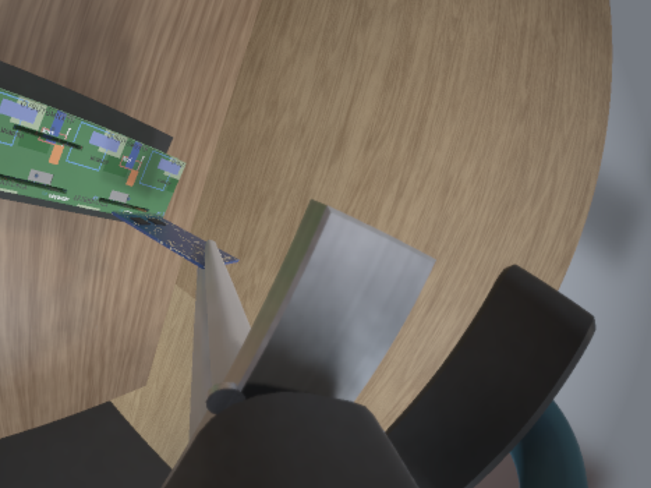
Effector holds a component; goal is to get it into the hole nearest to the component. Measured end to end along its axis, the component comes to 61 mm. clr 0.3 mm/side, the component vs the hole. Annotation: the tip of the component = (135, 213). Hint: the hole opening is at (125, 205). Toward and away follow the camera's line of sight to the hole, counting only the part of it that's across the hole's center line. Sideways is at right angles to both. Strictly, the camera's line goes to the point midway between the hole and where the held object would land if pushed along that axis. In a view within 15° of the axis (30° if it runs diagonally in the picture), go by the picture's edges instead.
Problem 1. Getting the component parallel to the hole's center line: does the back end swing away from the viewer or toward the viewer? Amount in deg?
Toward, 10°
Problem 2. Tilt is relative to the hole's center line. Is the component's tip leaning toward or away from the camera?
It's leaning toward the camera.
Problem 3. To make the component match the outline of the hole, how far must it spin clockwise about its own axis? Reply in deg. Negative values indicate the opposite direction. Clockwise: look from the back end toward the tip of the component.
+3
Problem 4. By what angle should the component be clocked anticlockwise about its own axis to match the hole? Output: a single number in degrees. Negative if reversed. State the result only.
-3
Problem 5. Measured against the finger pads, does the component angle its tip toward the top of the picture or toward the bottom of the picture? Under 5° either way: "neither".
neither
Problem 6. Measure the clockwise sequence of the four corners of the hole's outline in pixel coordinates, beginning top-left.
(100, 197), (149, 209), (148, 212), (98, 201)
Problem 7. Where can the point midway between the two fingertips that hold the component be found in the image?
(206, 252)
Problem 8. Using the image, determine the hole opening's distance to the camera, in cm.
19.7 cm
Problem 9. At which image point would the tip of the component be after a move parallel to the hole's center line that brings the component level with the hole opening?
(124, 207)
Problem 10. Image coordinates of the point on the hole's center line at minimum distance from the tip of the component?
(135, 212)
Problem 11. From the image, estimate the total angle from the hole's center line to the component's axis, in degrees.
10°
